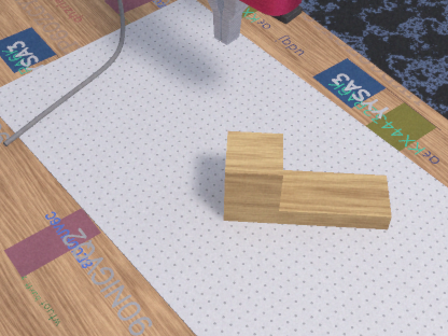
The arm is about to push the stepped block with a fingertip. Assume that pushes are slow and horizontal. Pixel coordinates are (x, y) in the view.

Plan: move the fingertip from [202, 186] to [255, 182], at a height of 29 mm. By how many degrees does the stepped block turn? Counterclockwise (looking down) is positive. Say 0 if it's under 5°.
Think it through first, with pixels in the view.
In the view, it goes mostly right.
The center of mass is at [282, 185]. Projected to the push's height, it's at [283, 180].
The push's line passes through the center of mass.
Pushing right, through the center of mass, slides it with almost no turn.
Answer: 0
